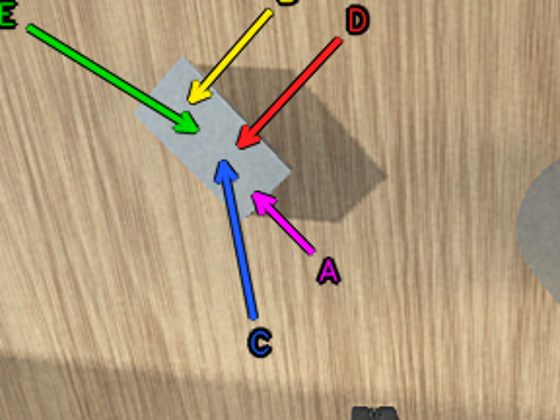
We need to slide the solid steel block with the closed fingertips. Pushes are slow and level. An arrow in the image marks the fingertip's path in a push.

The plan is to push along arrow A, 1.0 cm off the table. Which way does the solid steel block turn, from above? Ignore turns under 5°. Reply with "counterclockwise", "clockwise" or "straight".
straight
